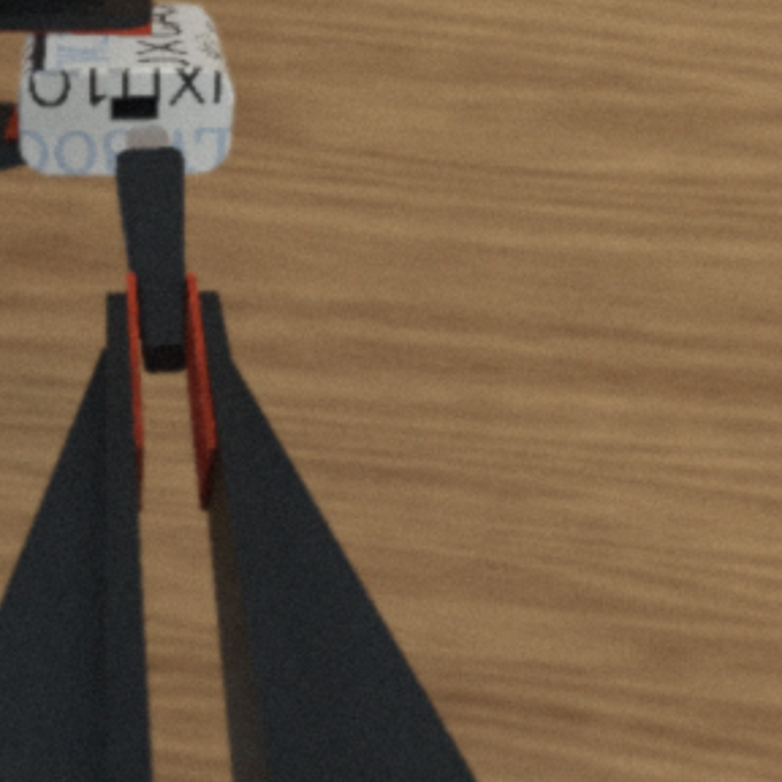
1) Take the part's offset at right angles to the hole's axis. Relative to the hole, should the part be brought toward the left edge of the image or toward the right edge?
It should be brought toward the left edge.
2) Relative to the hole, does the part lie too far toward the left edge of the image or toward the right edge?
It lies too far toward the right edge.
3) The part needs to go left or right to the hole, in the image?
Left
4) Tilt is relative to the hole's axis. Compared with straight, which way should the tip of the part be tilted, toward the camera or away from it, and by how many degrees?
Away from the camera, 7°
